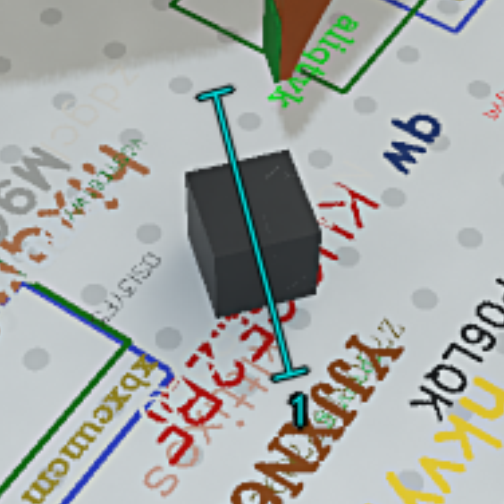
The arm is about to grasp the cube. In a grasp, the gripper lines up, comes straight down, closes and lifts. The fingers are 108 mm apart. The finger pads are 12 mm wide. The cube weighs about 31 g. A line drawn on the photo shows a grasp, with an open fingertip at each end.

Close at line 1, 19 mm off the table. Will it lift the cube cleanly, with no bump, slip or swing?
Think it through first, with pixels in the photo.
Open fingertips: (215, 93) and (289, 374)
Way in: clear.
The fingers overlap it by 13 mm from their tips.
Width at the pads: 32 mm
Once gripped, the pads press on it head-on.
Weight: about 31 g
Center of mass: (251, 234), 0 mm horizontally from the middle of where it's gripped
The pads can hold that.
Answer: Yes
